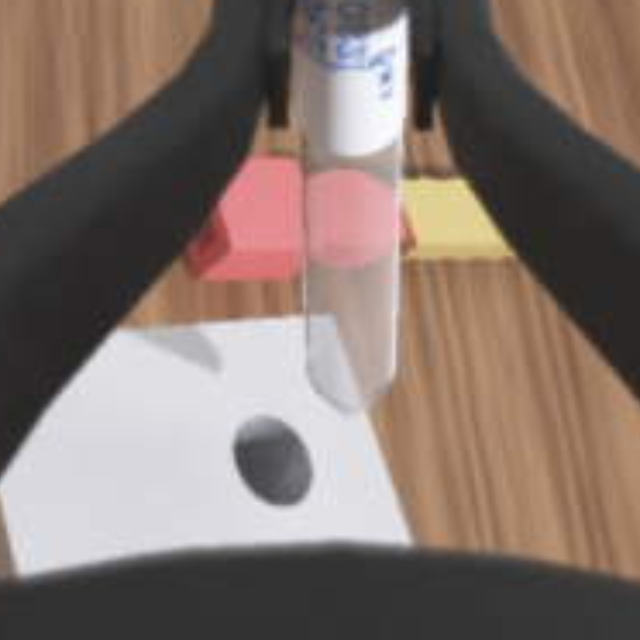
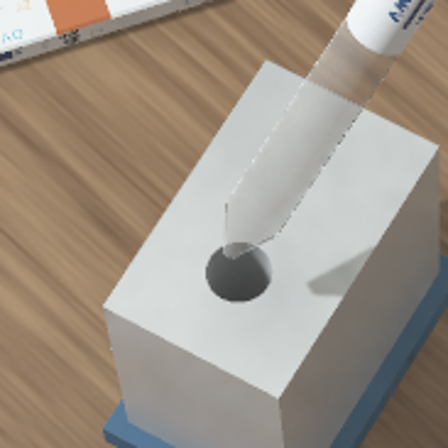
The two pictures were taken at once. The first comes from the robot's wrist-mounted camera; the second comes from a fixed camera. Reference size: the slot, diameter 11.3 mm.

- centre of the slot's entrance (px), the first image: (273, 460)
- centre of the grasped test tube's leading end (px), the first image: (349, 408)
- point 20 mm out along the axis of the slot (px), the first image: (372, 387)
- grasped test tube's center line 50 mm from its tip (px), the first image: (350, 126)
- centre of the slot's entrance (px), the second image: (239, 272)
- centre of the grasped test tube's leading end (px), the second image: (229, 253)
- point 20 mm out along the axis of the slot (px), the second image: (232, 217)
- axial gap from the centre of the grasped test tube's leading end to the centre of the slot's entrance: 0.0125 m
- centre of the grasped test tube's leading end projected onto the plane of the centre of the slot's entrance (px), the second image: (233, 286)
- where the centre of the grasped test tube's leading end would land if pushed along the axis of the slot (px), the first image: (289, 453)
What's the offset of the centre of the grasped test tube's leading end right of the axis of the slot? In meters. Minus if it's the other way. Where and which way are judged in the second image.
-0.0012
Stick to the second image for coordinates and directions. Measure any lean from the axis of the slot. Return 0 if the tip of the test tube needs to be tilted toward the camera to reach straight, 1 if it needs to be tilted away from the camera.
1
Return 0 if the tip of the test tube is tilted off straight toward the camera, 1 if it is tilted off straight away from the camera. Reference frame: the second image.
0
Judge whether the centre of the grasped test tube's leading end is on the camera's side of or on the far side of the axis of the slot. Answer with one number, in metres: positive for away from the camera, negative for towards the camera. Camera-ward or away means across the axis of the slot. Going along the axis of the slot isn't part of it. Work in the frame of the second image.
-0.0025
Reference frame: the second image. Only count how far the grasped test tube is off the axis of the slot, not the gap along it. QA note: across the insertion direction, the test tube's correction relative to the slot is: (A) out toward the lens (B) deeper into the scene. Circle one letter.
B
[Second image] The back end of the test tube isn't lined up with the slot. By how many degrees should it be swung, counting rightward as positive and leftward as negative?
-31°
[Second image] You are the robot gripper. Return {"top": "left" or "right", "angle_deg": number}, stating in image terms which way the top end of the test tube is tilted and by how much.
{"top": "right", "angle_deg": 31}
